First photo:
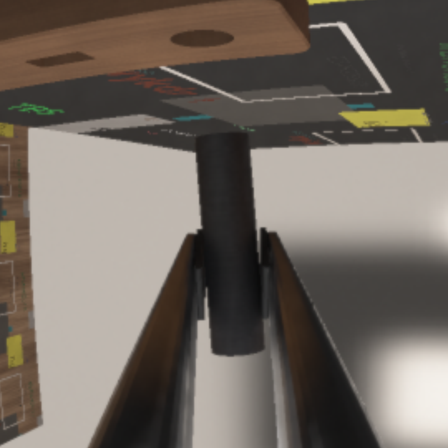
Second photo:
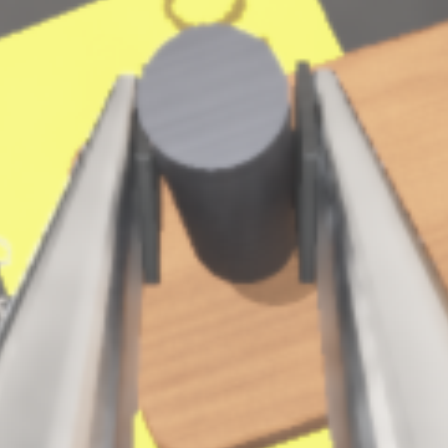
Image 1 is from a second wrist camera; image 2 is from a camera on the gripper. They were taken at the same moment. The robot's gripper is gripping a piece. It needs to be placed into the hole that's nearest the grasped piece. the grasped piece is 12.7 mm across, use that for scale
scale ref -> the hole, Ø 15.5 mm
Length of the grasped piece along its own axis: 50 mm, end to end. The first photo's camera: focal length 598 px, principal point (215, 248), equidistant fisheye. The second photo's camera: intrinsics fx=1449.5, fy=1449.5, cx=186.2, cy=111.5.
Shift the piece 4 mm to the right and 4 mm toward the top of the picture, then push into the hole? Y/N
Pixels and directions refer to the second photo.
No. Swing the piece's back end 3.3° to the right, pivoting on its tip. Then make that move, and slide it straight in.
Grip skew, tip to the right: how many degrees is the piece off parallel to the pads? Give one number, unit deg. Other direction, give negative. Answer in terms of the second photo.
3.3
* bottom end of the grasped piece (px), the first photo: (221, 136)
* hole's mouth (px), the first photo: (201, 38)
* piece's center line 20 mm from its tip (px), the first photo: (228, 222)
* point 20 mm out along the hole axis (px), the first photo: (203, 119)
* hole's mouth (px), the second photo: (274, 247)
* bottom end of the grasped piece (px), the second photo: (244, 229)
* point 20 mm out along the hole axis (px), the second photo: (279, 209)
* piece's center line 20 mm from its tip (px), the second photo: (233, 186)
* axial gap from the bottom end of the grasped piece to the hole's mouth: 25 mm
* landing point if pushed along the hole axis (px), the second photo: (243, 274)
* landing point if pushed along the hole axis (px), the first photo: (219, 34)
